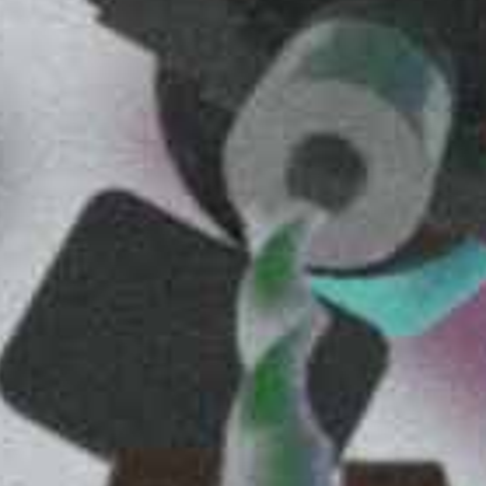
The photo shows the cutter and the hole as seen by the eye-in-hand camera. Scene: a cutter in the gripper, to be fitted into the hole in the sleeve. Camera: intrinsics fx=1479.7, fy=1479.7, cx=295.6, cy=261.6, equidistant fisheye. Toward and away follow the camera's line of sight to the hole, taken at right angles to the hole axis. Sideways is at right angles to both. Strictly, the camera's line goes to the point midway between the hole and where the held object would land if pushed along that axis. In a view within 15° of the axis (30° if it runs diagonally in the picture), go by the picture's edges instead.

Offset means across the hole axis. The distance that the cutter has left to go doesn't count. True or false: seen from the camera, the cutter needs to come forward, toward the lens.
False
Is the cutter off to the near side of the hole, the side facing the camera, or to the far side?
near
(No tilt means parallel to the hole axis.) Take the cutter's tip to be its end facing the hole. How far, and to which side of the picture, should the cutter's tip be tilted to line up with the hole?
10° to the right
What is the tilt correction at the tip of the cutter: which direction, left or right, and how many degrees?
Right, 10°
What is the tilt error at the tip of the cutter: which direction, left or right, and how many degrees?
Left, 10°
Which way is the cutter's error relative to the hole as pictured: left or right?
Left
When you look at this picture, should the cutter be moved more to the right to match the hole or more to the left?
right
